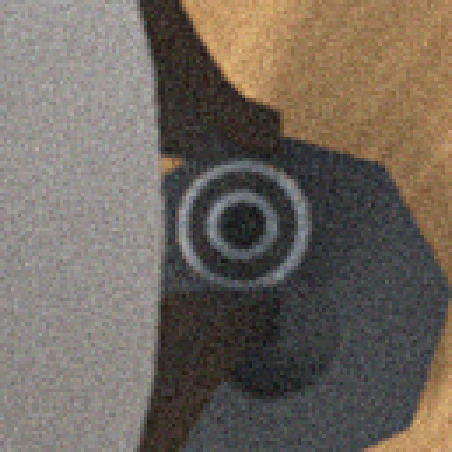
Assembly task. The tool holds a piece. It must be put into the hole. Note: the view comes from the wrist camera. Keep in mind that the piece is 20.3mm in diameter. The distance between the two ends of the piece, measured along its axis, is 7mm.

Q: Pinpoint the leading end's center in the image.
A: x=248, y=227
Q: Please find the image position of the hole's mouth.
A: x=271, y=334
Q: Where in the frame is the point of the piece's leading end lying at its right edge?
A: x=311, y=227
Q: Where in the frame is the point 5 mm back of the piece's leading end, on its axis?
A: x=244, y=225
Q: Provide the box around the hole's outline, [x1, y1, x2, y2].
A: [209, 271, 334, 396]
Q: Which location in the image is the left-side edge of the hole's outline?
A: x=209, y=333
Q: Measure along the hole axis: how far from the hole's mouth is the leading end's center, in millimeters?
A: Unclear from nearly end-on: about 0 to 10 mm. A side view would settle it.
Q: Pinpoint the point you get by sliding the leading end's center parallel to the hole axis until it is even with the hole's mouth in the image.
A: x=249, y=227
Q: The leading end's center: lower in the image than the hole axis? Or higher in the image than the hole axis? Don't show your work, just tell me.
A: higher
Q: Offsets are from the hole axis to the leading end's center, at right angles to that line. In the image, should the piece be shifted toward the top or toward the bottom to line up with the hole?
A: Toward the bottom
